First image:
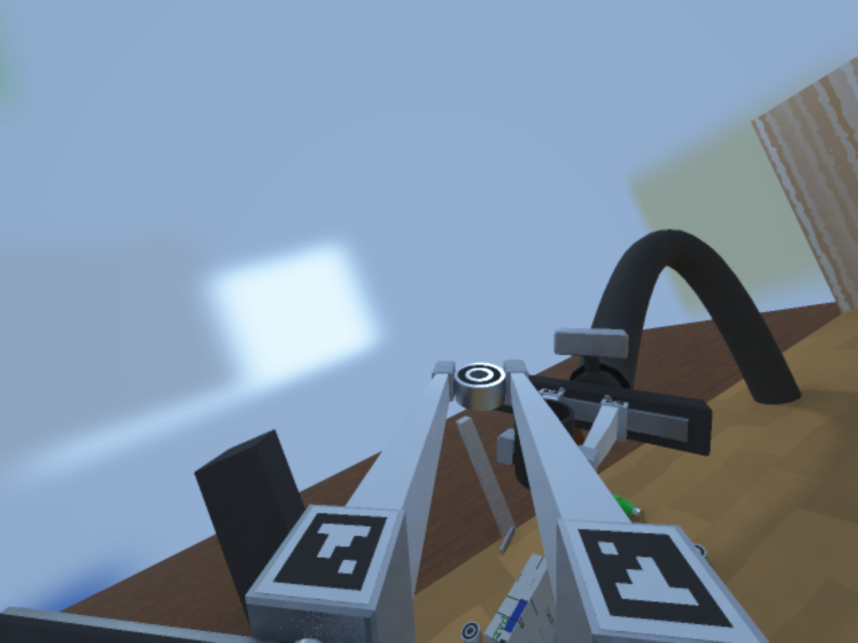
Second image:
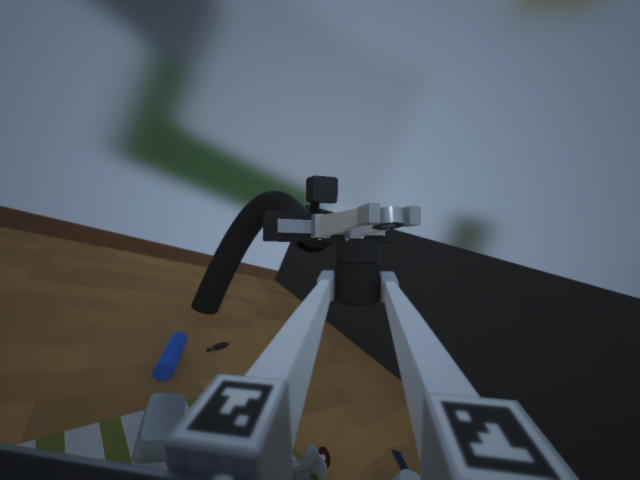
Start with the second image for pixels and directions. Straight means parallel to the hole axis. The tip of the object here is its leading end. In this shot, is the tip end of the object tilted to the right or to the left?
It's tilted to the right.

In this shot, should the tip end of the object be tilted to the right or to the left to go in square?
It should be tilted to the left.

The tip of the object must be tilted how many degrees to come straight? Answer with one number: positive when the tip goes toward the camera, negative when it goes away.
-7°

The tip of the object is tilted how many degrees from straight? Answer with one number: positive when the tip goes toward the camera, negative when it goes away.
+7°

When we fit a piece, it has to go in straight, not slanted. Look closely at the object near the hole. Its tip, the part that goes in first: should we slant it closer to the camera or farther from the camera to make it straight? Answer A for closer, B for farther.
B

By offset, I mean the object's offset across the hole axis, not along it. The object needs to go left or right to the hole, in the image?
Left

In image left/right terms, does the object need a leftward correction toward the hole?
Yes

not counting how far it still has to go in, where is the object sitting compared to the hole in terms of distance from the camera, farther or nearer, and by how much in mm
farther, 25 mm
